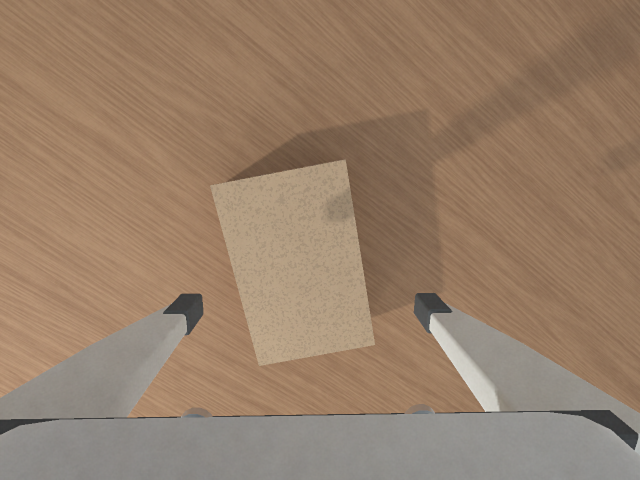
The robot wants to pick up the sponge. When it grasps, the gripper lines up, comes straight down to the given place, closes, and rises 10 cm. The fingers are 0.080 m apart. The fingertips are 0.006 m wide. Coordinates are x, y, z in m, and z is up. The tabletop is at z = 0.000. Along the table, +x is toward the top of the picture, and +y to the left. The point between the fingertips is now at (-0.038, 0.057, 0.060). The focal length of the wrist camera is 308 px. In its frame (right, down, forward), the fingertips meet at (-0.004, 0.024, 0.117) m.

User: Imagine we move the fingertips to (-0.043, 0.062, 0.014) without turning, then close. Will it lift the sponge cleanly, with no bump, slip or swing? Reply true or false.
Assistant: true

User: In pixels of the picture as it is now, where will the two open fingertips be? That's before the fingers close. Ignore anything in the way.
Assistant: (223, 274) and (375, 274)

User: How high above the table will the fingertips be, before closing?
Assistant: 0.014 m

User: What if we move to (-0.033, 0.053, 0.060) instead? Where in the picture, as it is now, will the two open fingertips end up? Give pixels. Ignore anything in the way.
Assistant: (211, 290) and (424, 290)

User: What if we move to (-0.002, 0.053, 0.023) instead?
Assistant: (232, 197) and (403, 198)

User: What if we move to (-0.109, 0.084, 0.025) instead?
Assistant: (186, 397) and (334, 395)

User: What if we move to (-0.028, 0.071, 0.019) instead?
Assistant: (201, 249) and (362, 249)

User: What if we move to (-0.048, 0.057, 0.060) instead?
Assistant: (205, 327) and (412, 326)

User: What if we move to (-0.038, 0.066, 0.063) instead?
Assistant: (175, 308) and (393, 307)

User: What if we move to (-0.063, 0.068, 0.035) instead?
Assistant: (203, 330) and (371, 328)
